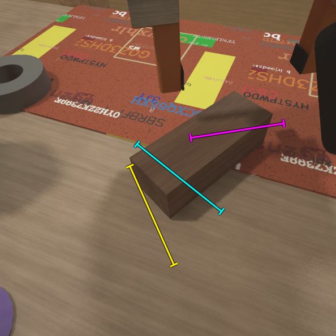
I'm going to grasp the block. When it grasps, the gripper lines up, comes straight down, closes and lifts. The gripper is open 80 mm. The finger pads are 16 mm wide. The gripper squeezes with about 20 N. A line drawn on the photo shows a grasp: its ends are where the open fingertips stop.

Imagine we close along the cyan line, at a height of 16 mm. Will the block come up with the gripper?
Yes.
